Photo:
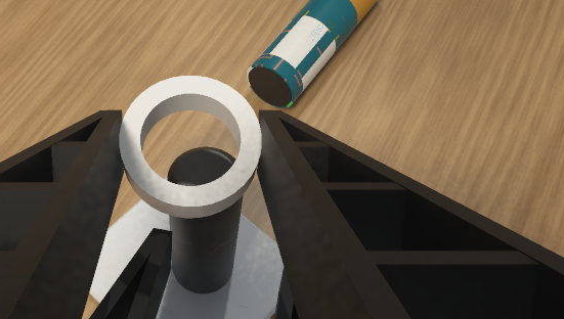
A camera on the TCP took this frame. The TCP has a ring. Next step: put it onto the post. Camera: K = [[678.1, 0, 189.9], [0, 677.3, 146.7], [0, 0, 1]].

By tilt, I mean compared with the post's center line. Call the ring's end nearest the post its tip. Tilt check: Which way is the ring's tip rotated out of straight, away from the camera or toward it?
The tip is rotated 10.0° away from the camera.
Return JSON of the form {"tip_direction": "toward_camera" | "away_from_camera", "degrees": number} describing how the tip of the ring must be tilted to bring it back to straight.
{"tip_direction": "toward_camera", "degrees": 10.0}
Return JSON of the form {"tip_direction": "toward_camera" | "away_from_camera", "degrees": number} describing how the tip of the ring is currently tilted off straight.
{"tip_direction": "away_from_camera", "degrees": 10.0}
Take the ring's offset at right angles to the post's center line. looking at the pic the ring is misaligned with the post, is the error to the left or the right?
to the left
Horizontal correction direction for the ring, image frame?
right
